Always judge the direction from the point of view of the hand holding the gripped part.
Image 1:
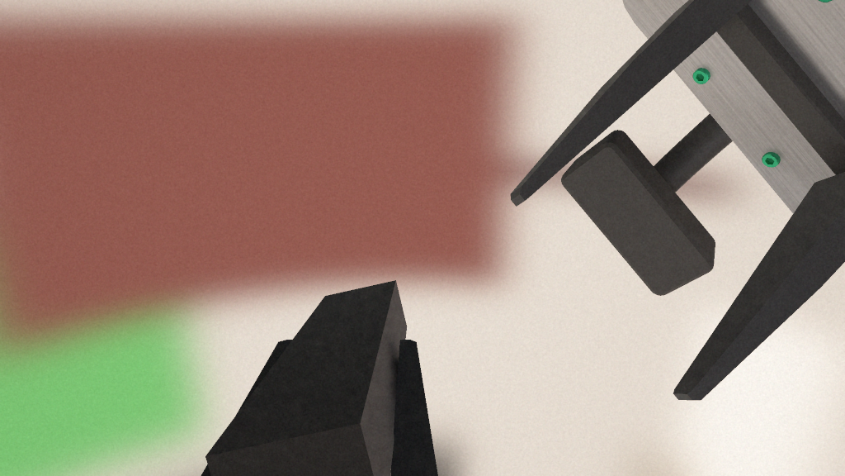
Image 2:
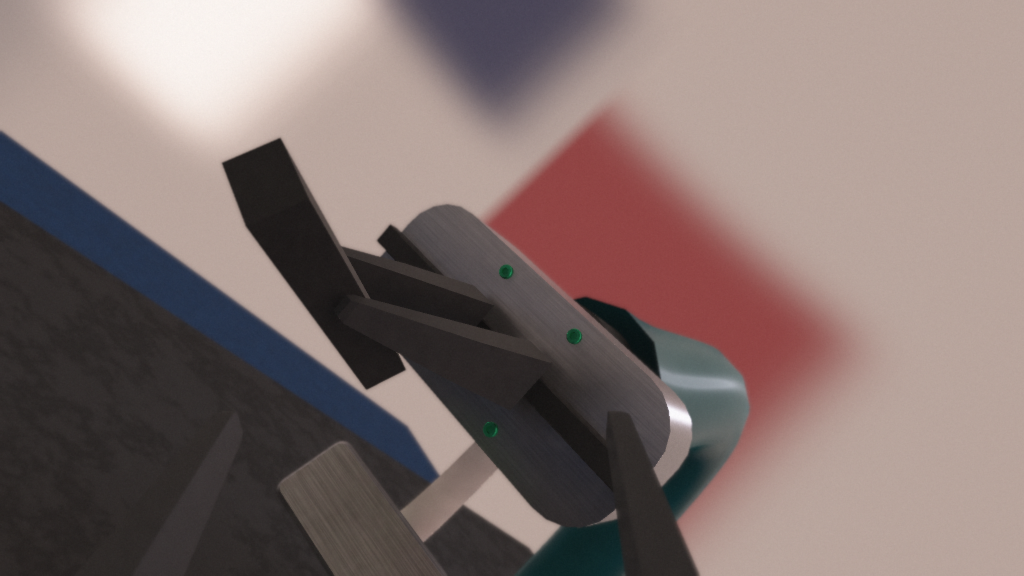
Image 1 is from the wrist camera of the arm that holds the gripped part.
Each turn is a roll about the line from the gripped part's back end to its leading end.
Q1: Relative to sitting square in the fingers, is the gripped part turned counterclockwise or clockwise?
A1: Counterclockwise
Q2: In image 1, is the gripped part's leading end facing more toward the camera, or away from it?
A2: Away
